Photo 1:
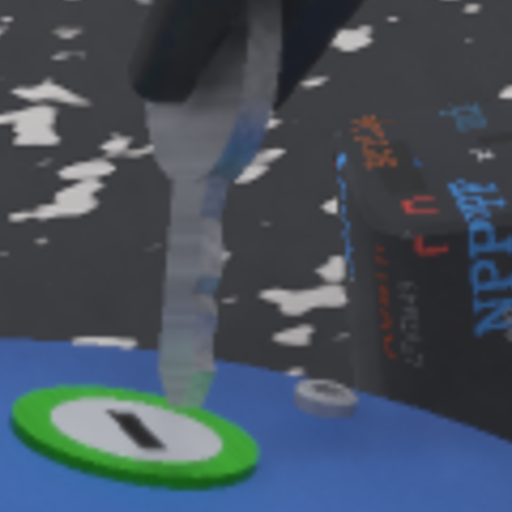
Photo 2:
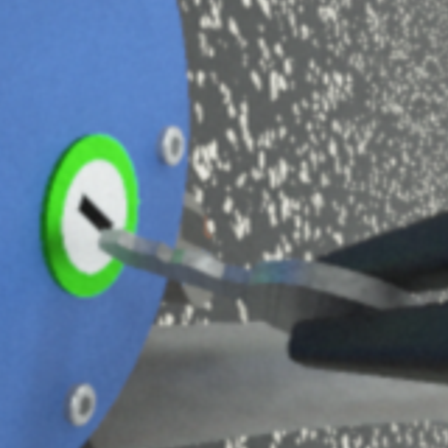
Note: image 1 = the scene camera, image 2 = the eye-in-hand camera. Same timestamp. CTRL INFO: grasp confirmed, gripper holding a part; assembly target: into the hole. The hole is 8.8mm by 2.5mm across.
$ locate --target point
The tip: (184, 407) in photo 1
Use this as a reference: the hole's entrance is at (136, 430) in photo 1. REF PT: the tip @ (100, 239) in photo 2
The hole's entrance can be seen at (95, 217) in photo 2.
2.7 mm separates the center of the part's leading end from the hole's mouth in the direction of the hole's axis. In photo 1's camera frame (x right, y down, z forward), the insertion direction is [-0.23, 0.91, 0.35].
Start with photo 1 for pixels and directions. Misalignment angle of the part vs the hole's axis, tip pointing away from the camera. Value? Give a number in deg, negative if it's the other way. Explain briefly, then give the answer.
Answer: If it were straight, the part would be seen about 72° from end-on
It's seen about 91° from end-on
Its rear end leans 91 - 72 = 19° away from the camera, so its tip points toward the camera
Answer: -19
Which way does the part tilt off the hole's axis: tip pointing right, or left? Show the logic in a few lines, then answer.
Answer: Tip at (184, 407)
20 mm back along its center line: (204, 164)
If it were straight, that would be at (228, 176)
The difference has a component of 26.0 px left
At about 12.41 px/mm, that's 26.0 / 12.41 = 2.1 mm
Its rear end leans asin(2.1 / 20) = 6° that way, so its tip points right
Answer: right
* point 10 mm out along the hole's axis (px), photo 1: (157, 316)
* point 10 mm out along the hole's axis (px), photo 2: (165, 225)
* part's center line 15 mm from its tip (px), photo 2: (218, 276)
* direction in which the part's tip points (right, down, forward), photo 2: [-0.91, -0.31, 0.27]
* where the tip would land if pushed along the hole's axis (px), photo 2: (82, 237)
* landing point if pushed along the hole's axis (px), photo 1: (178, 437)
